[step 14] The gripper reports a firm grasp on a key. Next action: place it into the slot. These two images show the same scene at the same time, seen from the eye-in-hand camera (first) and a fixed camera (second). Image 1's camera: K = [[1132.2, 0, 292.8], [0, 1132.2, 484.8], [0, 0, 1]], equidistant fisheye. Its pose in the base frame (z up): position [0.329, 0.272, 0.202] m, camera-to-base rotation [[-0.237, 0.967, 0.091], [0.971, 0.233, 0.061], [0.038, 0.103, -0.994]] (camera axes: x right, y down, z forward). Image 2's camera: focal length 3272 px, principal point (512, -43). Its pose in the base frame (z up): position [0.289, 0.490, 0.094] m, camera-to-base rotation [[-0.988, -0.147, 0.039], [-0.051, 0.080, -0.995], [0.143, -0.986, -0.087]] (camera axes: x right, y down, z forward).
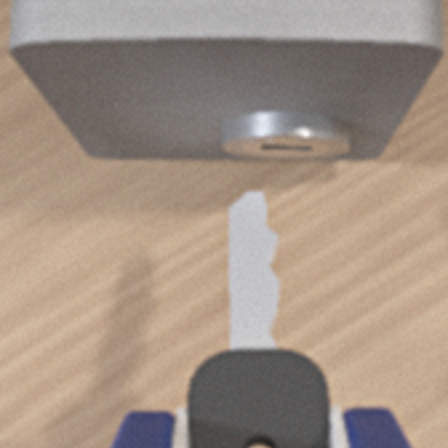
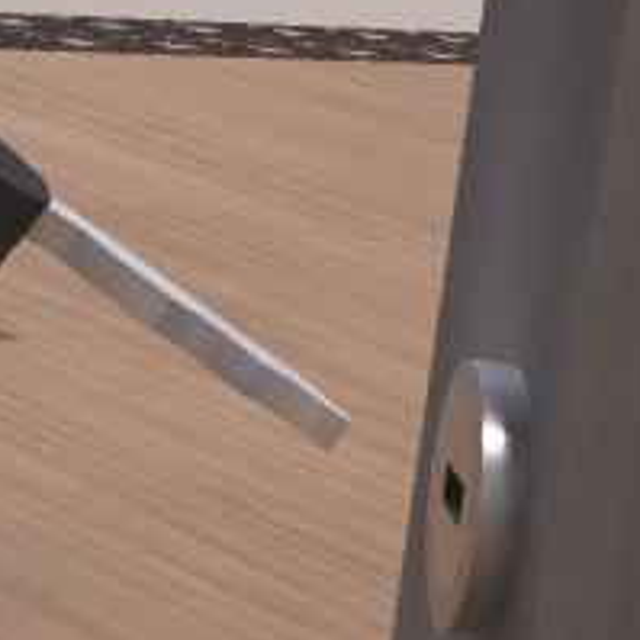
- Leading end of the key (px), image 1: (254, 197)
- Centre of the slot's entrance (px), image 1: (286, 147)
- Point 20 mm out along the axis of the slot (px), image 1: (285, 282)
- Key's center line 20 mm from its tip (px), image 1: (256, 314)
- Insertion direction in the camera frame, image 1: [0.01, -0.99, -0.10]
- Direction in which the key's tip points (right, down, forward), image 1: [-0.03, -0.91, 0.41]
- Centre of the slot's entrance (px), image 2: (453, 494)
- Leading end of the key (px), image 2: (337, 433)
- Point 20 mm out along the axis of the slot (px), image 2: (164, 466)
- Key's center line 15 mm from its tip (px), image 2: (166, 309)
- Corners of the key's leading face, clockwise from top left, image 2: (346, 414), (351, 422), (328, 452), (324, 444)
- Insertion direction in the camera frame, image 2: [0.97, 0.12, 0.19]
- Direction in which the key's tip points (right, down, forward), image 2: [0.77, 0.60, 0.23]
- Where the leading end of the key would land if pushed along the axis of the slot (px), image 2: (448, 444)
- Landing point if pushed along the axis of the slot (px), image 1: (255, 144)

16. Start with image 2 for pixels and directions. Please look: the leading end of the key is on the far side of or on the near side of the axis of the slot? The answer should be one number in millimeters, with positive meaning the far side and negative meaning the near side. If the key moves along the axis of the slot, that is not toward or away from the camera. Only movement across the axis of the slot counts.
4

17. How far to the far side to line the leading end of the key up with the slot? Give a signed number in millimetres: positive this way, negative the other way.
-4

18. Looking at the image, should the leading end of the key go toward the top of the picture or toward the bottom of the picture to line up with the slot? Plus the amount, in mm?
Down, 3 mm

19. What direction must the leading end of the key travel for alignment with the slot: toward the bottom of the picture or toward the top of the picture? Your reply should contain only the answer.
Down

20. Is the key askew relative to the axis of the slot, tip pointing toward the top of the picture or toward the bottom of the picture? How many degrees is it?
Down, 29 degrees

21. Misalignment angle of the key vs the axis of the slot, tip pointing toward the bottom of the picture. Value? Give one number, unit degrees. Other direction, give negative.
29

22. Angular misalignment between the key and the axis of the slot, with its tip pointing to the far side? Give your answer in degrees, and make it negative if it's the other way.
9

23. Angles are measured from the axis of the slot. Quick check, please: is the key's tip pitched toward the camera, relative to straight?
No

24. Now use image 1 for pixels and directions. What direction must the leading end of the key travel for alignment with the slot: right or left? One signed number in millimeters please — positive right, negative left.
5
